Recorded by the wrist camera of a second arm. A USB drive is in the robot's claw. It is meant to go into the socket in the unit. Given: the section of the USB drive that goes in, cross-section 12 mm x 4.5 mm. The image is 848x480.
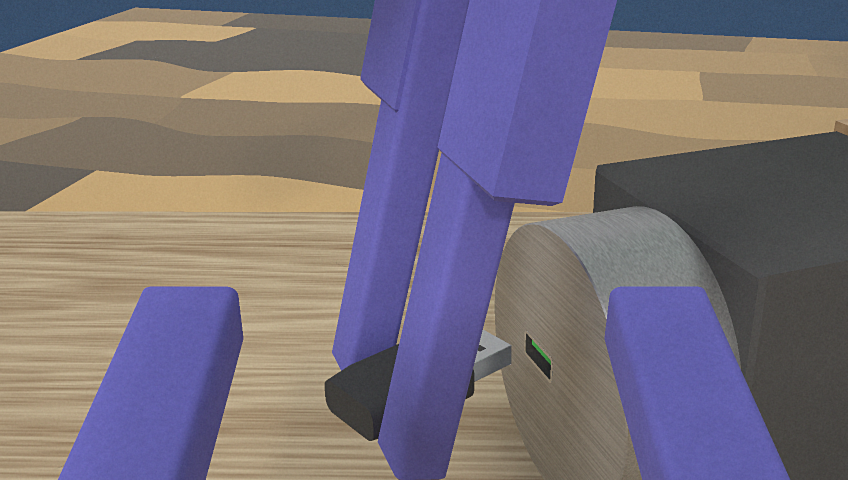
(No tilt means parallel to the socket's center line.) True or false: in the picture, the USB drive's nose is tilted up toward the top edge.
True
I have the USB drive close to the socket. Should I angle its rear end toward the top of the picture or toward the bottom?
Top
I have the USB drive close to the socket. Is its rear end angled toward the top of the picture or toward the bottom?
Bottom
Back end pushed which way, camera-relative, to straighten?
Away from the camera.
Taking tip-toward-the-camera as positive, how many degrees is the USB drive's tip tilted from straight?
-16.5 degrees
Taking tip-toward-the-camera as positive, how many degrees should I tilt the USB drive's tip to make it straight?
16.5 degrees
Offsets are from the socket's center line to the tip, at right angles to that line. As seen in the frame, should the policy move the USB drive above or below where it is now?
Below
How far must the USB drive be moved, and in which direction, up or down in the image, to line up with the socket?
5 mm down
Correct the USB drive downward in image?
Yes
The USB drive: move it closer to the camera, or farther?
Farther
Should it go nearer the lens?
No
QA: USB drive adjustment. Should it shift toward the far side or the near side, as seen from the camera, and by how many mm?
Far side, 8 mm
